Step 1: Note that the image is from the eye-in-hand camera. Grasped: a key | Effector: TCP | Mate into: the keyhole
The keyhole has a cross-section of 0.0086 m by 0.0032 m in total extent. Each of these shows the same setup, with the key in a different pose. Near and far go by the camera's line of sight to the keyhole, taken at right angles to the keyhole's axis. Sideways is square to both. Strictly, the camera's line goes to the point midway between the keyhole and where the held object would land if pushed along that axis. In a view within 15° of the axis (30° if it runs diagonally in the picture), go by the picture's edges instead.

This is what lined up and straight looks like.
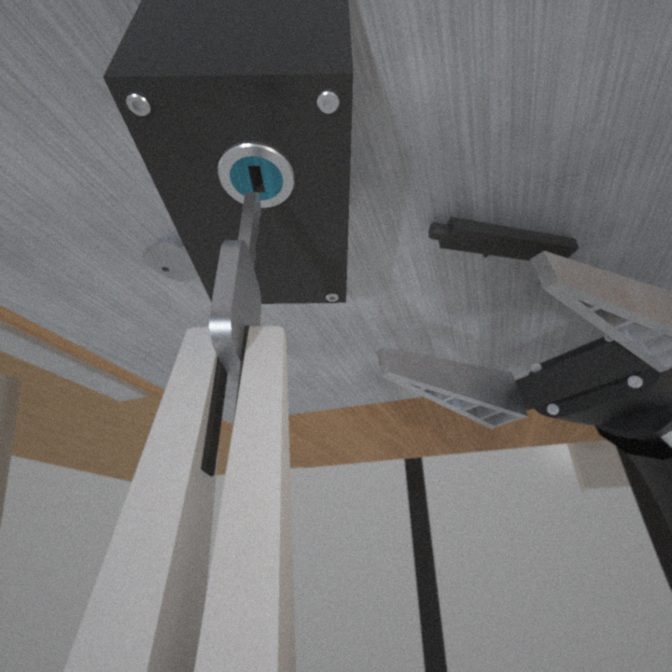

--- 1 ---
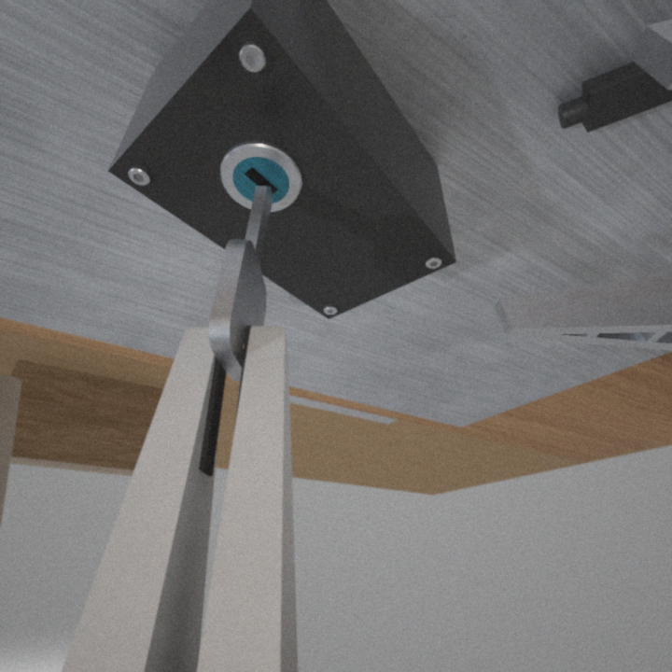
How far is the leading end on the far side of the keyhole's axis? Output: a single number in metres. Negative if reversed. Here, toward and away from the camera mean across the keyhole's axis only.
0.0012
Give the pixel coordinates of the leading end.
[266, 189]
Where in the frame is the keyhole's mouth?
[261, 181]
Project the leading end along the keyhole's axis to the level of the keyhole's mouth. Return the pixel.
[266, 186]

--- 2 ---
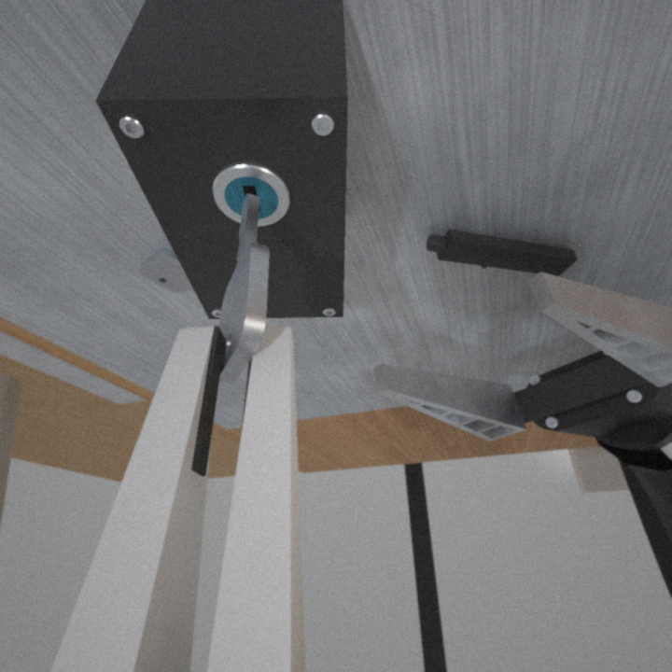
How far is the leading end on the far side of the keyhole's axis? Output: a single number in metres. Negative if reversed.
-0.0013
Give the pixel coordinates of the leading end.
[250, 199]
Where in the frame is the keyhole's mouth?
[251, 199]
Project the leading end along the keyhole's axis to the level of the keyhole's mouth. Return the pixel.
[250, 194]

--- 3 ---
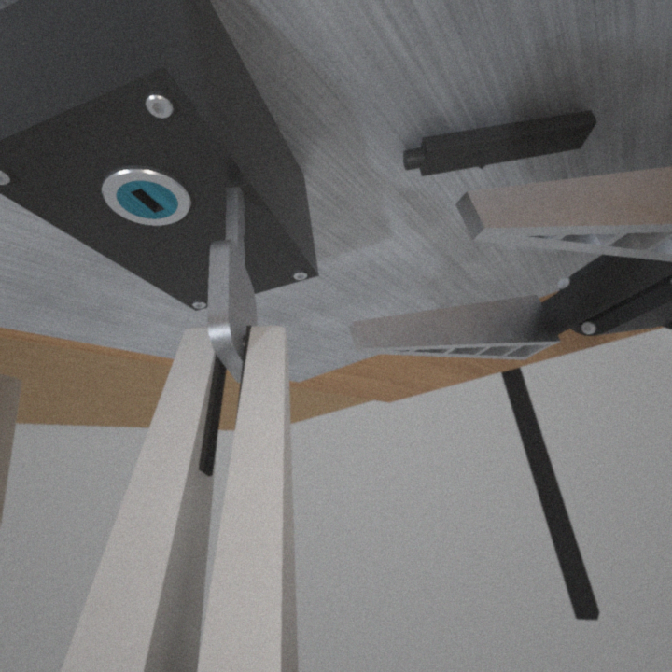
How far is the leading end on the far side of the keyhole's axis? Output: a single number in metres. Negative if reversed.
-0.0070
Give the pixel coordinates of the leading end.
[236, 191]
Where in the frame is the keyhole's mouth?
[148, 200]
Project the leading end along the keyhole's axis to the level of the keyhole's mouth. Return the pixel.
[236, 189]

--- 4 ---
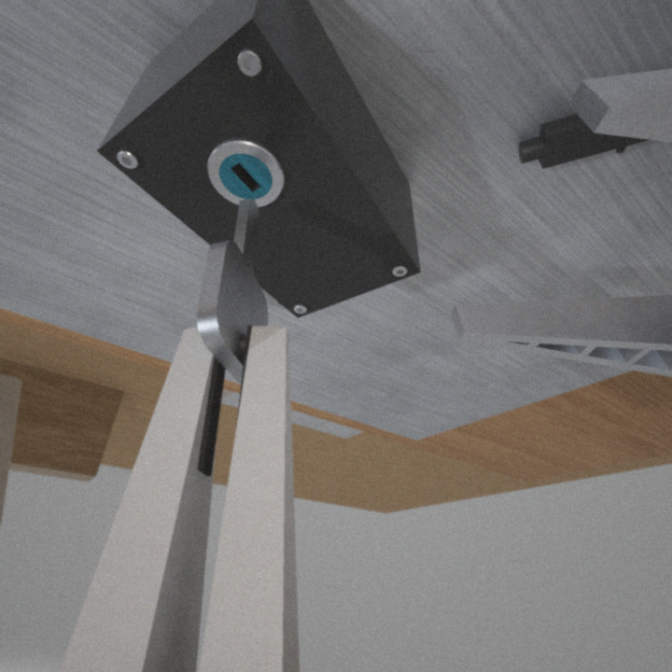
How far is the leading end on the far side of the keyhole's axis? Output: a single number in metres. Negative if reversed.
0.0021
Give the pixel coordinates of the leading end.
[251, 204]
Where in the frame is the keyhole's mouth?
[246, 177]
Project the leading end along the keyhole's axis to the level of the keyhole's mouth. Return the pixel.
[255, 187]

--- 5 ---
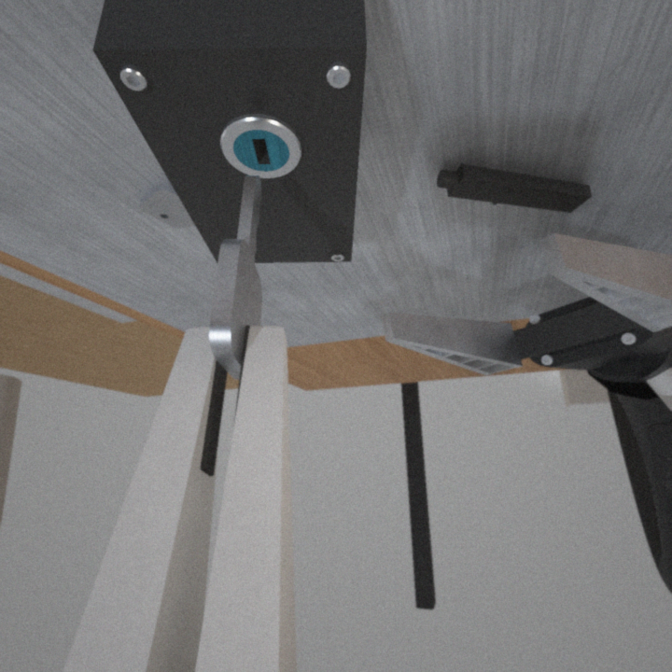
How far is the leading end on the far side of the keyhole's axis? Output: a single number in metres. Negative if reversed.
-0.0007
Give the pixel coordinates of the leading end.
[254, 178]
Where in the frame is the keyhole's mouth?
[261, 151]
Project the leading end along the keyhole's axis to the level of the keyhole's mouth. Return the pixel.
[256, 149]

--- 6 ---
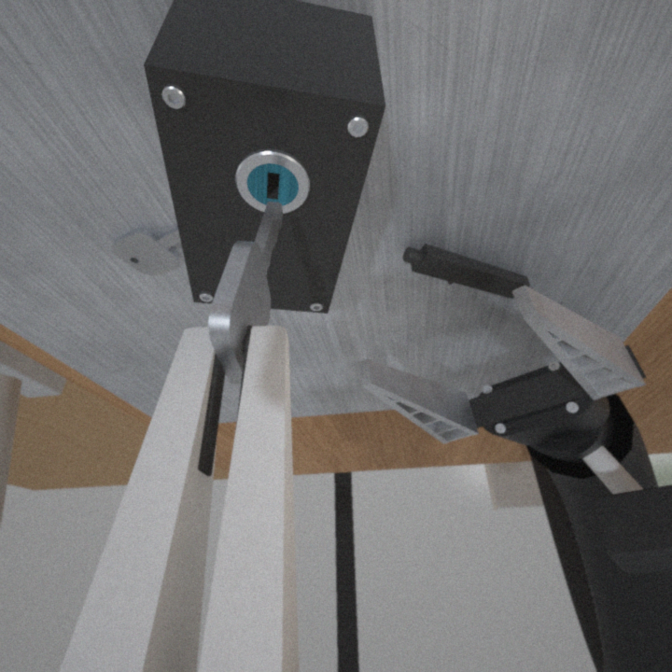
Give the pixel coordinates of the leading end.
[277, 207]
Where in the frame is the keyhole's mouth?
[273, 186]
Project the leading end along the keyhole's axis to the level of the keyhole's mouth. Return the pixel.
[279, 187]

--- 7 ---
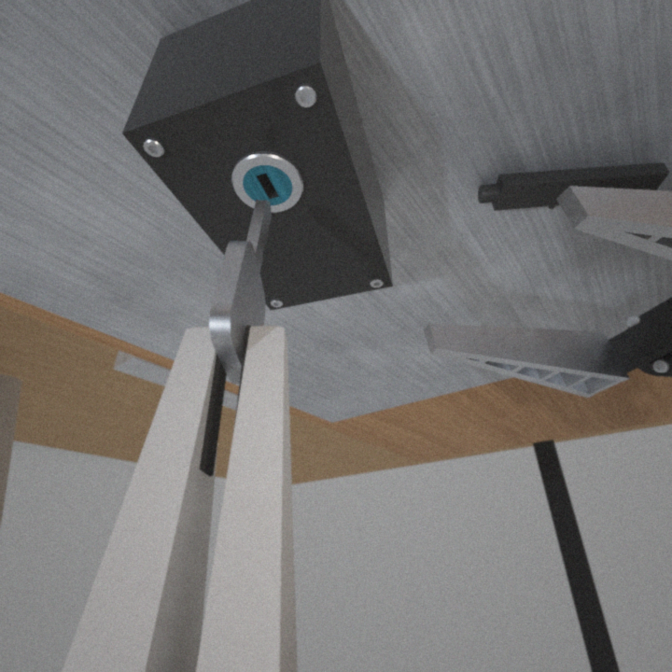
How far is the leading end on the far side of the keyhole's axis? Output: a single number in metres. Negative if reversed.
-0.0035
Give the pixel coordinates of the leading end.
[265, 205]
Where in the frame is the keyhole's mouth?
[267, 186]
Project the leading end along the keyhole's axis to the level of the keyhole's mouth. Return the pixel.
[268, 176]
